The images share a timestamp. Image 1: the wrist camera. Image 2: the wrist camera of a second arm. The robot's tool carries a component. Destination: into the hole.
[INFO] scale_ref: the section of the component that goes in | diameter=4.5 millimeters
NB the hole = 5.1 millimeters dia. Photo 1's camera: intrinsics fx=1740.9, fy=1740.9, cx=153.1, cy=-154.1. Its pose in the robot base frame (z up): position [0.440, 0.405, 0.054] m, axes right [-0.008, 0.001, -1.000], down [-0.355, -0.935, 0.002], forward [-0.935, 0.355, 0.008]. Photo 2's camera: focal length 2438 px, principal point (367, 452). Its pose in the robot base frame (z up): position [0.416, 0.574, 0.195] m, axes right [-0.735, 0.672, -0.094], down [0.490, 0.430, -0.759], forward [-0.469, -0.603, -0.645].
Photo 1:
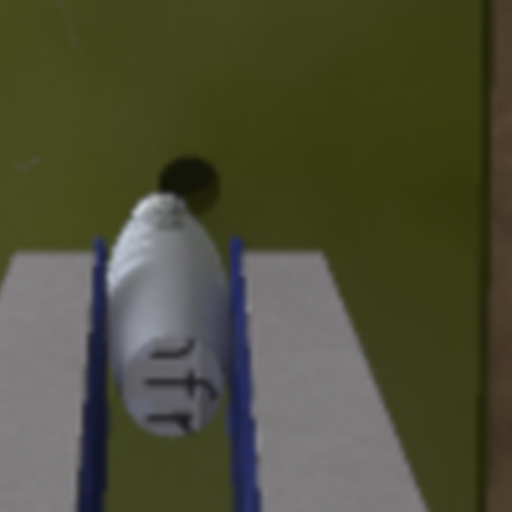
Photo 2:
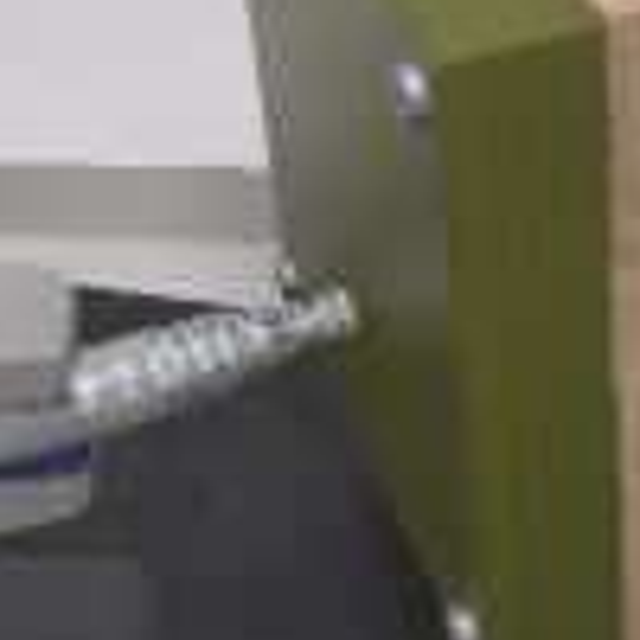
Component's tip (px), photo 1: (162, 221)
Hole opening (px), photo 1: (189, 186)
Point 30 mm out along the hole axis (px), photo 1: (195, 317)
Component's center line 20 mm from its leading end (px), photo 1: (166, 288)
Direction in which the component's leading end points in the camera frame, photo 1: [-0.01, -0.01, 1.00]
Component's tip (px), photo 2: (349, 311)
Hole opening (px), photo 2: (378, 336)
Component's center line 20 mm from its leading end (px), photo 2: (152, 374)
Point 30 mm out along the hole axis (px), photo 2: (75, 416)
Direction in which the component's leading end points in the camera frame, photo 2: [0.93, -0.31, 0.21]
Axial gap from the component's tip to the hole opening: 2 mm
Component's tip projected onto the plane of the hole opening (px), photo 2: (369, 305)
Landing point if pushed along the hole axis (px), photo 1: (162, 214)
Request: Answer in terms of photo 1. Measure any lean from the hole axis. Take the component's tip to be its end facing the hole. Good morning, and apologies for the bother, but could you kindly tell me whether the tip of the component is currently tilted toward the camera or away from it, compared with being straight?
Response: Away
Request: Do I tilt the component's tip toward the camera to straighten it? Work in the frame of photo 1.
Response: Yes.
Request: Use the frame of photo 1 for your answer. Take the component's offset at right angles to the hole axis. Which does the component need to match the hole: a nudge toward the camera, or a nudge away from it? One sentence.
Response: It needs a nudge toward the camera.
